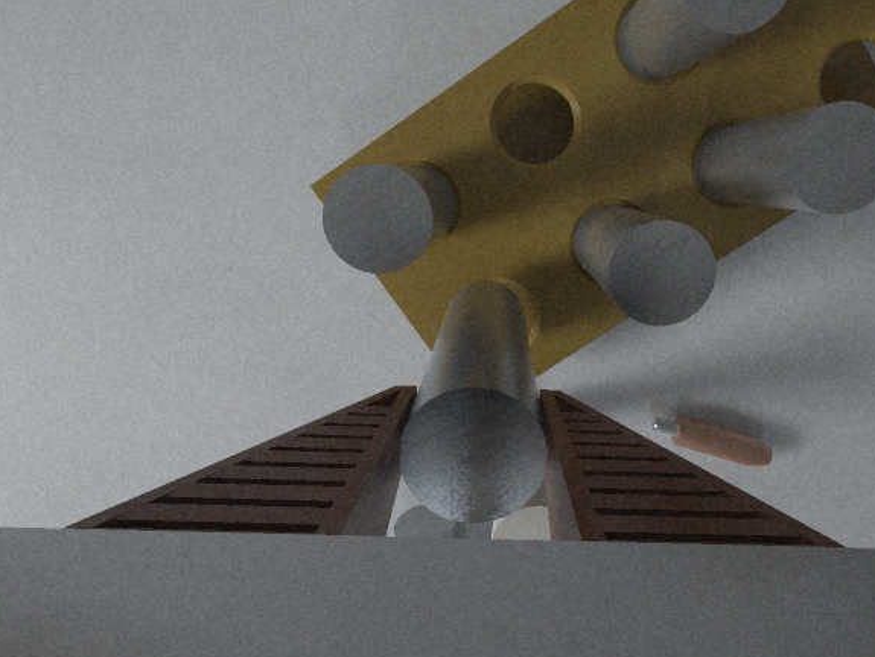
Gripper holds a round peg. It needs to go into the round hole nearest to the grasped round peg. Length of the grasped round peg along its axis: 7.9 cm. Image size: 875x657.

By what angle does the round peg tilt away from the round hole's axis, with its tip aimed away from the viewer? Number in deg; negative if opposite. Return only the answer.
-1
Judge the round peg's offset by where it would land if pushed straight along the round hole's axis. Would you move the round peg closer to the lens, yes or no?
No
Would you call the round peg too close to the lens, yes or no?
Yes
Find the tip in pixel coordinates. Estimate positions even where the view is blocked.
[485, 318]
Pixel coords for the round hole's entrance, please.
[496, 320]
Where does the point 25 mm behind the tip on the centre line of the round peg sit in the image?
[483, 345]
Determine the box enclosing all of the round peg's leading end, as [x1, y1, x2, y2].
[446, 280, 524, 355]
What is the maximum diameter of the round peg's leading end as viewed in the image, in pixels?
78
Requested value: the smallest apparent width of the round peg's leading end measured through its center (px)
75
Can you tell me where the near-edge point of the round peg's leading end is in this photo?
[488, 280]
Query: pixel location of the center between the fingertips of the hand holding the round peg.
[477, 402]
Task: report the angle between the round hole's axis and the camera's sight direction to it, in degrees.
17
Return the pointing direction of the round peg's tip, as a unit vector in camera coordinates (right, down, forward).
[-0.02, -0.17, 0.98]
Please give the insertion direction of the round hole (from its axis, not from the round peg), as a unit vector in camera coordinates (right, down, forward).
[-0.01, -0.16, 0.99]
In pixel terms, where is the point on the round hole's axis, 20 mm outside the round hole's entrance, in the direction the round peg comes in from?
[496, 338]
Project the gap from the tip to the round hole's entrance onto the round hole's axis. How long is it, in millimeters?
10 mm
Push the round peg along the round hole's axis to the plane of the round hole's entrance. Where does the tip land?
[486, 310]
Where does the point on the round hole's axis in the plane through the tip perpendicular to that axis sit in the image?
[496, 328]
